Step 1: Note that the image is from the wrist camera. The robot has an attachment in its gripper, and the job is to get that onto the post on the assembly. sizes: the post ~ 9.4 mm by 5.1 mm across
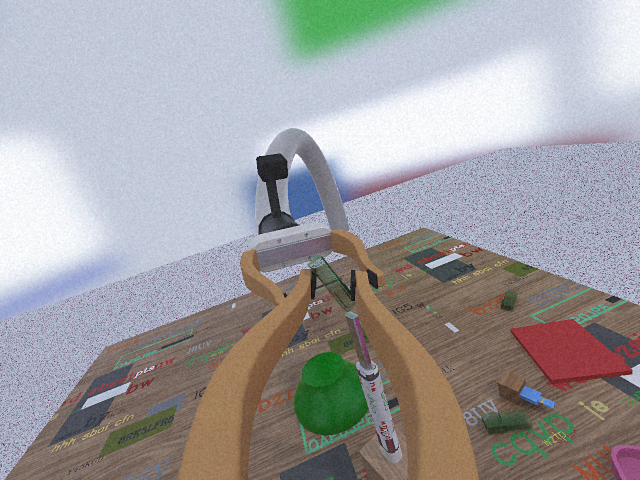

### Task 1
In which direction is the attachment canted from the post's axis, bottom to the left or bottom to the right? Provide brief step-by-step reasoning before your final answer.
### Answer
Bottom at (349, 304)
30 mm back along its center line: (321, 268)
If it were straight, that would be at (337, 262)
The difference has a component of 17.3 px to the left
At about 1.64 px/mm, that's 17.3 / 1.64 = 10.5 mm
Its rear end leans asin(10.5 / 30) = 20° that way, so its bottom points to the right
=> right

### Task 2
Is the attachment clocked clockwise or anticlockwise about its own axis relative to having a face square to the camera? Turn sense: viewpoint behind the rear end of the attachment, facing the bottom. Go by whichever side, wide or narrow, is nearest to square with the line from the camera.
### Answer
anticlockwise

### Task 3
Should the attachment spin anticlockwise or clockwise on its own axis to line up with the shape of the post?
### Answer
anticlockwise

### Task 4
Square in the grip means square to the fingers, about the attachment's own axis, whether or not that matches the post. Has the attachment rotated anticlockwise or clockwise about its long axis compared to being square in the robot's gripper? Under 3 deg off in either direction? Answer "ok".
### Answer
anticlockwise

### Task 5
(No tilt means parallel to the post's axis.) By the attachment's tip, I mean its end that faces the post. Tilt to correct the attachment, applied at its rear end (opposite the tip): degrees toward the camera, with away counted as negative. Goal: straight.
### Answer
5°

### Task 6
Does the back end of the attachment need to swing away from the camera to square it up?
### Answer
No

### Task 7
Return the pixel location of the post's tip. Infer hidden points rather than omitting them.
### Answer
(351, 315)

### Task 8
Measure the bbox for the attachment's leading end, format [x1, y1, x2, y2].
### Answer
[340, 296, 359, 312]

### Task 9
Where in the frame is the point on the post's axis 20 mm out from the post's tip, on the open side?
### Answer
(343, 288)

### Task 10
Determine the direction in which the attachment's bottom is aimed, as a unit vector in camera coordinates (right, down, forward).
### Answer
[0.60, 0.77, 0.20]

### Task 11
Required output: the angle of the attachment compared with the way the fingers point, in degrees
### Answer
94 deg

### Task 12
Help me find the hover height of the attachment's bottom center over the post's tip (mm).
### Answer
8.9 mm
